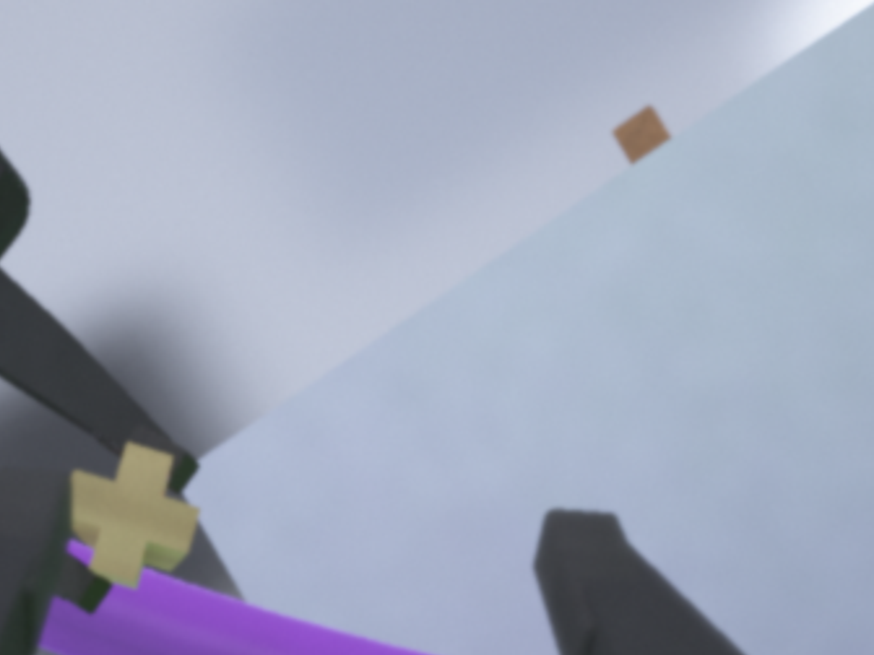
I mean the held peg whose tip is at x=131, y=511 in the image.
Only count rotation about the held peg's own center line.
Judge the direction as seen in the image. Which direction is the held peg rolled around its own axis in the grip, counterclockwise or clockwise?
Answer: Counterclockwise
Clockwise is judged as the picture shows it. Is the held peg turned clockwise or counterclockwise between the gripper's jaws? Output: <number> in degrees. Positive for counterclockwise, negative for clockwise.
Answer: 19
